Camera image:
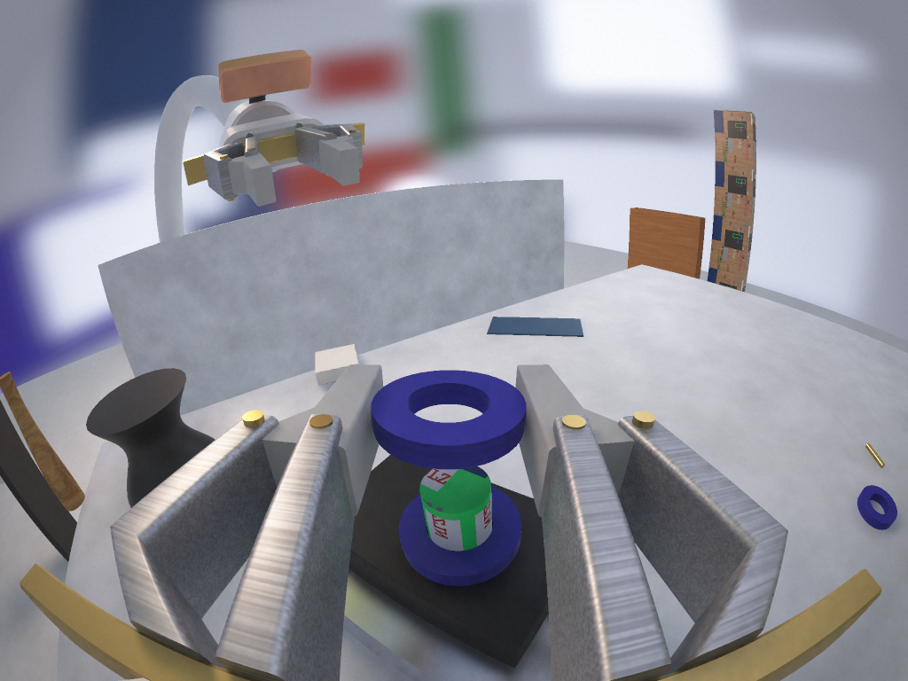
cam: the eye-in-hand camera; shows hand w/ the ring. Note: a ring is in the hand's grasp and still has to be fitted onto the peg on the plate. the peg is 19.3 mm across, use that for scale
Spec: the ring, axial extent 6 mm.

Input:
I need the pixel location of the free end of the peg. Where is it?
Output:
(455, 486)
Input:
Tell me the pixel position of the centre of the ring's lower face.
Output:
(448, 423)
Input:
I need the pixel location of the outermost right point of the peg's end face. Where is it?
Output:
(490, 481)
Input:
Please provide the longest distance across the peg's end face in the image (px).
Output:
72 px
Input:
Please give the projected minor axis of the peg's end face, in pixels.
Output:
51 px
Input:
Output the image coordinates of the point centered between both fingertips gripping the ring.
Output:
(449, 395)
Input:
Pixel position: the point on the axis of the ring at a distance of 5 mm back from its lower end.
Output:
(448, 405)
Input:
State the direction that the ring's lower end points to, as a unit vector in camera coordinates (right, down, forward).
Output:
[0.00, 0.95, 0.32]
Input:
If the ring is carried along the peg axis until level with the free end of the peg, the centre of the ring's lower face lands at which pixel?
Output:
(454, 476)
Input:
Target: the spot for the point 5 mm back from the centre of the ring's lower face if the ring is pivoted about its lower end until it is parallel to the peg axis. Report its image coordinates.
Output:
(446, 406)
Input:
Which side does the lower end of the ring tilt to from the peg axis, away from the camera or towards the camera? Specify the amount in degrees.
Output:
towards, 5.7°
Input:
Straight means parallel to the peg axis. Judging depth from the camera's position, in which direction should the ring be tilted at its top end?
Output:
Toward the camera's position
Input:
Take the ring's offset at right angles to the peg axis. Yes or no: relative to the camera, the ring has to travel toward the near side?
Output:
Yes
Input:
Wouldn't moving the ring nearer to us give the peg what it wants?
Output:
Yes
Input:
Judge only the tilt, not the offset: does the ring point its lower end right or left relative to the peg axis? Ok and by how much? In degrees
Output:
left, 4.8°
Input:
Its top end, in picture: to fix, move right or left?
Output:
left
